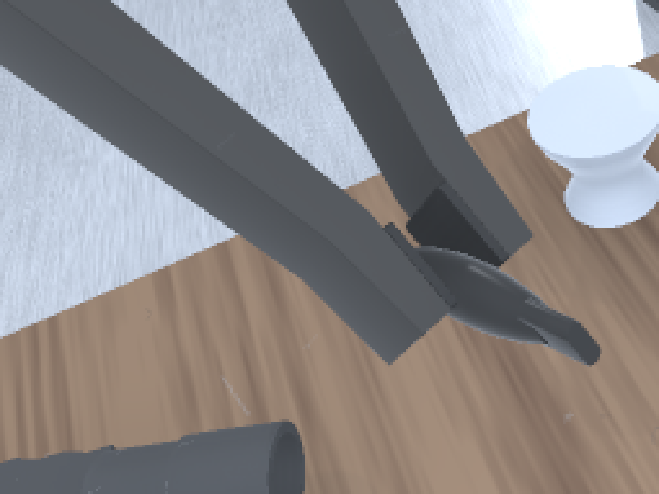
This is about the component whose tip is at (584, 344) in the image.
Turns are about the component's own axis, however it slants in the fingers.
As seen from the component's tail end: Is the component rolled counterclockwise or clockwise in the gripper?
clockwise
